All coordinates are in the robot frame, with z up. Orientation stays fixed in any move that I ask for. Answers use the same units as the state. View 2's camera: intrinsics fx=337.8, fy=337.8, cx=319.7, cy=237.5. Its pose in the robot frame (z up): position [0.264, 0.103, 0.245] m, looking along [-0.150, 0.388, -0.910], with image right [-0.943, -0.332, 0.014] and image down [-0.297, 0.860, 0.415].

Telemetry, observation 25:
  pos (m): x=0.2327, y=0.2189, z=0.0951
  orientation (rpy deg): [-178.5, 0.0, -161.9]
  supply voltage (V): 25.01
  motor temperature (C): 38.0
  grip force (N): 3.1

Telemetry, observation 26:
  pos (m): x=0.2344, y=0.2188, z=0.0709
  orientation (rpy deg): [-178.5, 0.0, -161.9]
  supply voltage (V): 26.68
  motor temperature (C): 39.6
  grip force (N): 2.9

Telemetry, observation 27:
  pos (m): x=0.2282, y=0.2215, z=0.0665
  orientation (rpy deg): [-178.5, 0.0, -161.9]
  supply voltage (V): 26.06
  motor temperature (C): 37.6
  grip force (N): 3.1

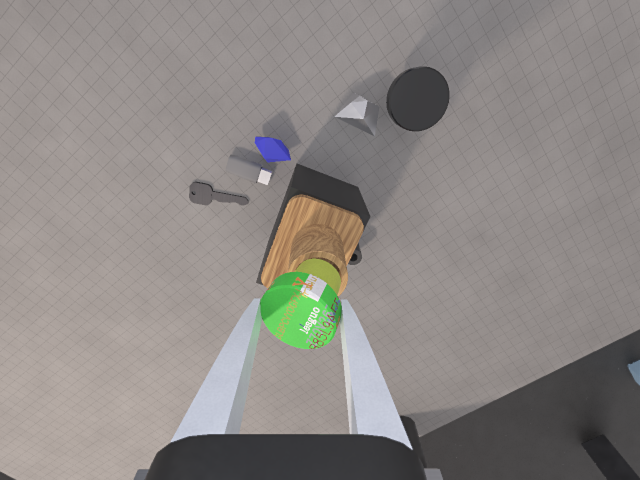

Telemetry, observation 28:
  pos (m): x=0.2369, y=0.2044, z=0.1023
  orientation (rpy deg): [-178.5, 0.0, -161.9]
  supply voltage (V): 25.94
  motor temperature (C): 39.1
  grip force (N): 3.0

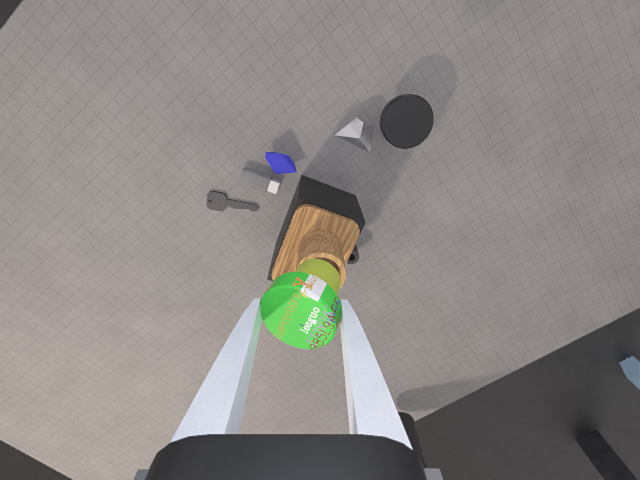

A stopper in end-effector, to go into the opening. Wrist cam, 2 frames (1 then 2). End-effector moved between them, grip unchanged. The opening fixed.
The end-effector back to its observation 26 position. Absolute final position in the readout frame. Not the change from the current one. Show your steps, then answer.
Now at x=0.2369, y=0.2044, z=0.1023
Move by x=-0.0025, y=0.0144, z=-0.0314
x: 0.2369 - 0.0025 = 0.2344
y: 0.2044 + 0.0144 = 0.2188
z: 0.1023 - 0.0314 = 0.0709
Answer: x=0.2344, y=0.2188, z=0.0709
